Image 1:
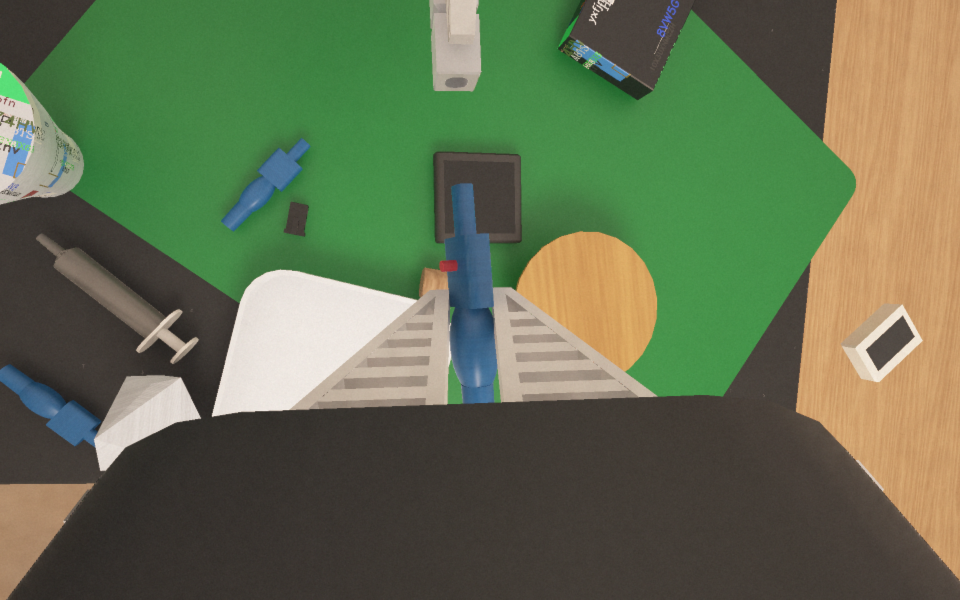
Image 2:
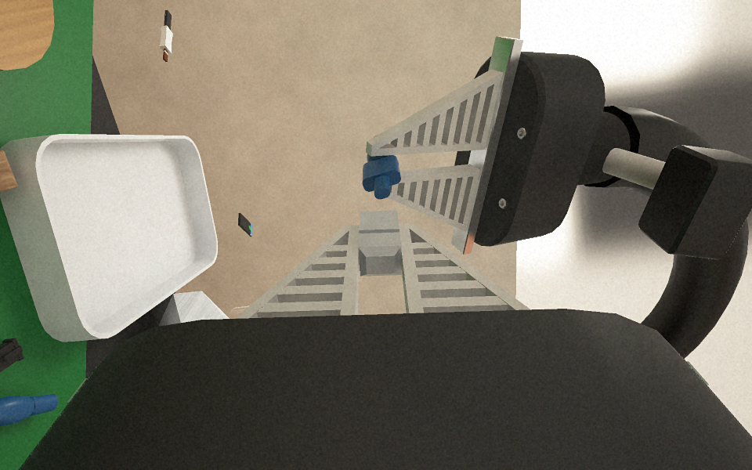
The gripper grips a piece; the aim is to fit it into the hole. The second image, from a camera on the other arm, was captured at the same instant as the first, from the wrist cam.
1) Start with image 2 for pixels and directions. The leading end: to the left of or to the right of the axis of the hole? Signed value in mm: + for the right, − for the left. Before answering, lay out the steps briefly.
Leading end at (382, 193), hole at (379, 223)
Gap along the axis ≈ 23.4 mm
Pushed straight in, it lands at (384, 223)
Its miss has a component of 5.0 px to the right
Scale that way ≈ 3.09 px/mm
Offset = 5.0 / 3.09 = 1.6 mm
Answer: +1.6
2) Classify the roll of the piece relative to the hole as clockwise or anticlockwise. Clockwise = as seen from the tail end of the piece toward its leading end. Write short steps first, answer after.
Across its leading end, its midline runs from (374, 196) to (390, 191)
Matched to the hole, that would run from (374, 194) to (390, 193)
So it's rolled about 16° clockwise
Answer: Clockwise
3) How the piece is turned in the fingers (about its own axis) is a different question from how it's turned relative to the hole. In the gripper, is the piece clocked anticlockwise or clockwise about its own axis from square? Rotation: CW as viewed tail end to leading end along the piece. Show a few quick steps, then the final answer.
Across its leading end, its midline runs from (374, 196) to (390, 191)
Square in the fingers, that would run from (374, 193) to (390, 194)
So it's rolled about 23° clockwise
Answer: Clockwise
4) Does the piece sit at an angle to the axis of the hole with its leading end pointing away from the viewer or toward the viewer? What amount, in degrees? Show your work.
Leading end at (382, 193)
30 mm back along its center line: (380, 163)
If it were straight, that would be at (380, 165)
The difference has a component of 2.3 px toward the viewer
At about 2.19 px/mm, that's 2.3 / 2.19 = 1.1 mm
Its tail end leans asin(1.1 / 30) = 2° that way, so its leading end points away from the viewer
Answer: Away, 2°
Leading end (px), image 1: (461, 185)
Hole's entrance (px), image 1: (456, 83)
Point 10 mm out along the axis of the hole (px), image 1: (458, 127)
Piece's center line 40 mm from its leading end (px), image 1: (475, 358)
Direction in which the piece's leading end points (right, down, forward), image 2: [0.01, 0.53, -0.85]
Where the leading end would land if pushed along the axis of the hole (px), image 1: (457, 80)
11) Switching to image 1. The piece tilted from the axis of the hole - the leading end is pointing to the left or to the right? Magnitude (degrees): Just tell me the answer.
Left, 2°
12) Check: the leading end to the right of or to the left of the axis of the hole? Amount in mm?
Right, 0.3 mm
